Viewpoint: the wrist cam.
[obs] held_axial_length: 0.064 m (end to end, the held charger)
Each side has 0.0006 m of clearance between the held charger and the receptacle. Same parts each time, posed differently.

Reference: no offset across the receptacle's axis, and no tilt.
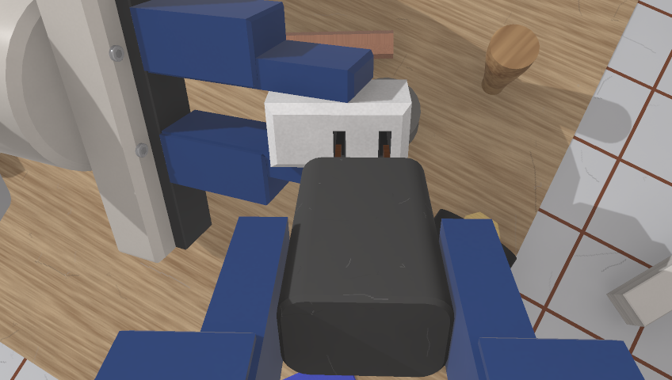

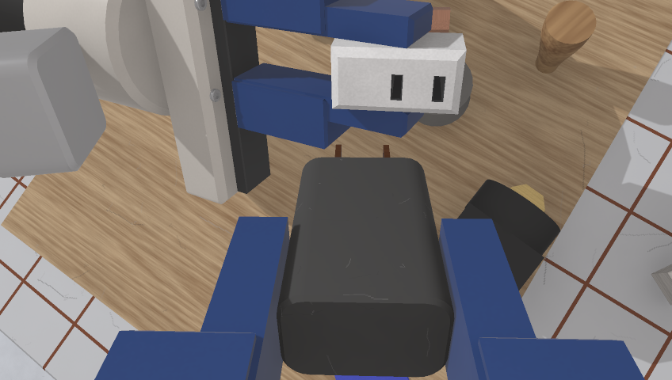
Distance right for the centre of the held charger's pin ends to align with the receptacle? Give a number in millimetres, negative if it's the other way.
14
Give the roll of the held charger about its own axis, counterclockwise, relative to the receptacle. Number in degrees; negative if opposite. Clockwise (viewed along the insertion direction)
0.0
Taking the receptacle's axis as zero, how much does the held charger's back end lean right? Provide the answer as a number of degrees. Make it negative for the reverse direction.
6.0
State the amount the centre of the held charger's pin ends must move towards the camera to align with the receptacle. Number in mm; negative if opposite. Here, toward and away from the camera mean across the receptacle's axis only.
9
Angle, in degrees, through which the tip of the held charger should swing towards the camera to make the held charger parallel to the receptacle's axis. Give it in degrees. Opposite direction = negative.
0.5
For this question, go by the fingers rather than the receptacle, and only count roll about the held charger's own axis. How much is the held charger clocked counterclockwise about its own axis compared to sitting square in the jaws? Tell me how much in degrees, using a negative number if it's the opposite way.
0.0
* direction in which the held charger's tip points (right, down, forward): [0.04, -0.55, 0.84]

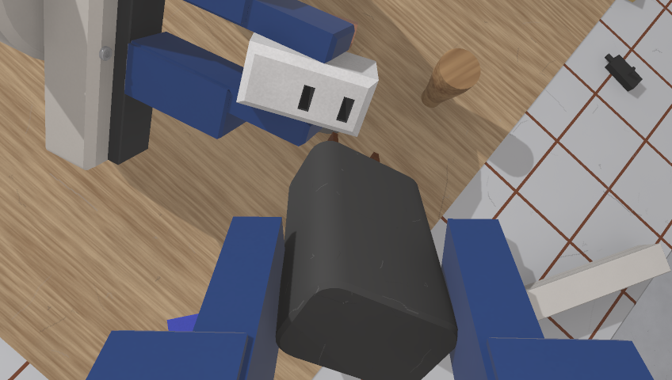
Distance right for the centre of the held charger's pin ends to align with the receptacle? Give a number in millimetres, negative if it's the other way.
-7
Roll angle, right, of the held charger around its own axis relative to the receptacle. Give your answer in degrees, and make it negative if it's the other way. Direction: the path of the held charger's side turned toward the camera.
12.2
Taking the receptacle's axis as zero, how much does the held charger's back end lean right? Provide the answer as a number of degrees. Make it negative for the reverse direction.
2.5
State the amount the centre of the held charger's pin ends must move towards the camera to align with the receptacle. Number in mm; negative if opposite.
2
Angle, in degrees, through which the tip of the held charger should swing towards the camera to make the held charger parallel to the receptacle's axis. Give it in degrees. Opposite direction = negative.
-0.8
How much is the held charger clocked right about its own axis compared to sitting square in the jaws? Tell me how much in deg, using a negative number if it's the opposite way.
30.4
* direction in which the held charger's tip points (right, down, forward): [-0.03, -0.57, 0.82]

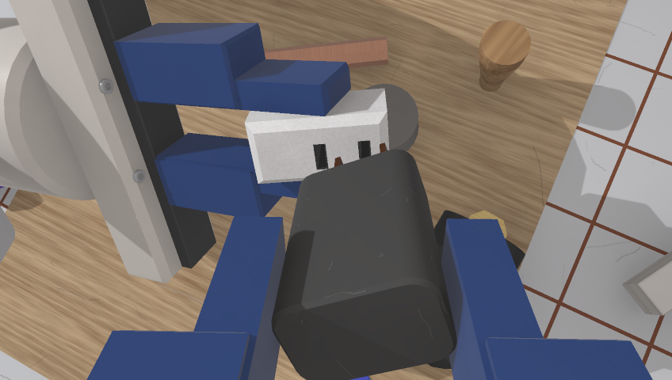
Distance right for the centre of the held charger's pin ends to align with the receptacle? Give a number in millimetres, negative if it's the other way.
-6
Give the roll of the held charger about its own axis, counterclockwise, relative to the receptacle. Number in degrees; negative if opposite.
14.6
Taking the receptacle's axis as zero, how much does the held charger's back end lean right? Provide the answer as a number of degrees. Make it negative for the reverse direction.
-0.3
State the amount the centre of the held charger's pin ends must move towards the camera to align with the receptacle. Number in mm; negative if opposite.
-2
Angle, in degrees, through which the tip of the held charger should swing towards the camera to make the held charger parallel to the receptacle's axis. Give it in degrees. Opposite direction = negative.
1.7
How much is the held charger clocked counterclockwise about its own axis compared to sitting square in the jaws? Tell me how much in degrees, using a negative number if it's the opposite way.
19.8
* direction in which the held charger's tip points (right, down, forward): [0.05, -0.52, 0.86]

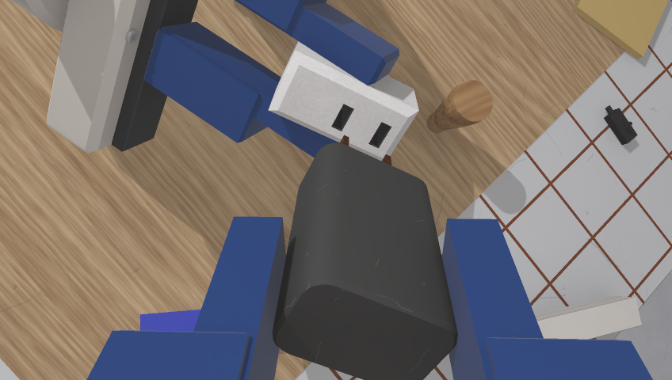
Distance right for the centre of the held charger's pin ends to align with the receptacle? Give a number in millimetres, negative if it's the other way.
0
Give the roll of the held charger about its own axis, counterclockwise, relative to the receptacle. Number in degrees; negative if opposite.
0.0
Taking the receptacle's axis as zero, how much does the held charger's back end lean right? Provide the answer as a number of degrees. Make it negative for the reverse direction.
0.0
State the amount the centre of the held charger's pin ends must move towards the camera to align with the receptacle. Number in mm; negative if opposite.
0
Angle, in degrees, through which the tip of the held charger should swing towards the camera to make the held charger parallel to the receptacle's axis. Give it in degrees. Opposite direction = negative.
0.0
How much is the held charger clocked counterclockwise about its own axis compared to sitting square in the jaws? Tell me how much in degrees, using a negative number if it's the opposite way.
-27.1
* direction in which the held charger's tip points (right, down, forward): [0.04, -0.55, 0.84]

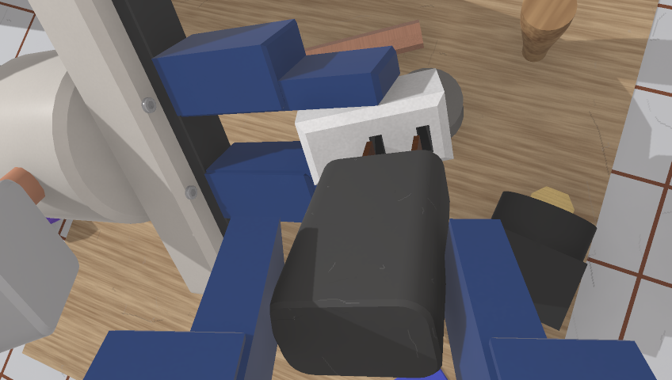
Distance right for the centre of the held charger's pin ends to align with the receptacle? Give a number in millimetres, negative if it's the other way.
2
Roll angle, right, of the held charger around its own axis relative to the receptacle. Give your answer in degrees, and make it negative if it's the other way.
-0.6
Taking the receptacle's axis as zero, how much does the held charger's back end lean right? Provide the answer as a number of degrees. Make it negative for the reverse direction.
-10.2
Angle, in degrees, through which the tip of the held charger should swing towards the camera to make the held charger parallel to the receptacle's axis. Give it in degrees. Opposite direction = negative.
-1.4
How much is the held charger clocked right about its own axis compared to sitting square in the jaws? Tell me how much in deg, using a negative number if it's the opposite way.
-14.0
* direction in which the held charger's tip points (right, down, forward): [0.21, -0.58, 0.79]

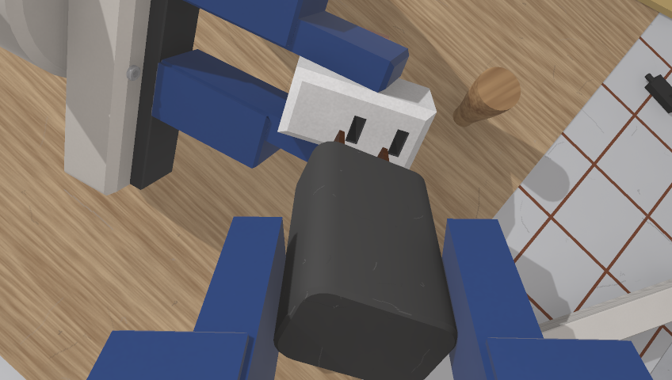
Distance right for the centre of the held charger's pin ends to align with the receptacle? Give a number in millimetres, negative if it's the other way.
5
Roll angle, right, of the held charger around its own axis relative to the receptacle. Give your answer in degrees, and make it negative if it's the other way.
5.8
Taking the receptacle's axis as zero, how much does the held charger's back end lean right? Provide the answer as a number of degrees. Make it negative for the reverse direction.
0.9
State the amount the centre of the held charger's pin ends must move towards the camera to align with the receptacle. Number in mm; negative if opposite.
0
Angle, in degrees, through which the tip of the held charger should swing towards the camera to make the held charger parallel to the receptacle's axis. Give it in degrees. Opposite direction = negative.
-2.6
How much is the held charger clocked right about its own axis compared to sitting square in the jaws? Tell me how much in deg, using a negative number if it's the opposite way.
24.8
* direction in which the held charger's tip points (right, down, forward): [0.02, -0.59, 0.81]
